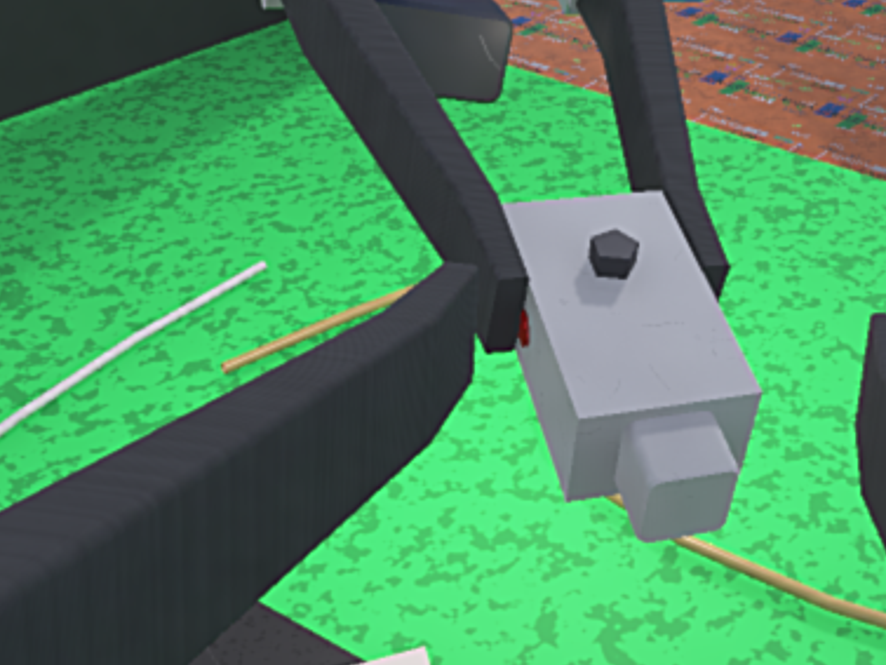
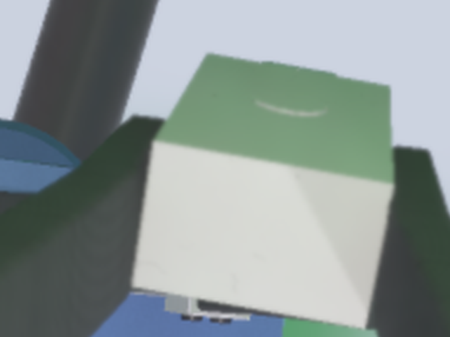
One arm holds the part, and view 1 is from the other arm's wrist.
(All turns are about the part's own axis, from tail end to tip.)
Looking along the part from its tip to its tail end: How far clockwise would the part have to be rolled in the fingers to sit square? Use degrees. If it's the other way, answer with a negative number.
4
